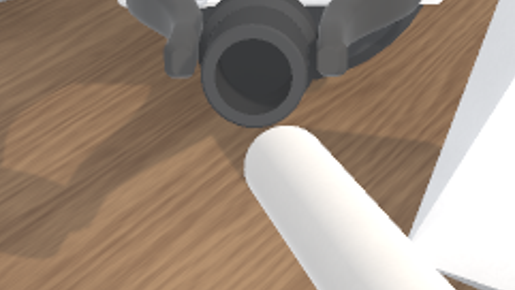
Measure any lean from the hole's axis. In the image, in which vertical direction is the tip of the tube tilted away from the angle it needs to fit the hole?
Down

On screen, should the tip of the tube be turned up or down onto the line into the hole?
up

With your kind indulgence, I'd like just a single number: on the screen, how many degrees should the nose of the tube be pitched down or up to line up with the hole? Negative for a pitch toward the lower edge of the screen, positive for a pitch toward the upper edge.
+3°

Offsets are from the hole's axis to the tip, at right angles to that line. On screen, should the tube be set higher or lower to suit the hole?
higher

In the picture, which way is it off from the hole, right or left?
right

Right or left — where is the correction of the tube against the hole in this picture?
Left

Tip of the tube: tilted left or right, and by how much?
Left by 12°

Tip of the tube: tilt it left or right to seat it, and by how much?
Right by 12°

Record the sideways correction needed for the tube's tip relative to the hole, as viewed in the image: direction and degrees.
Right, 12°
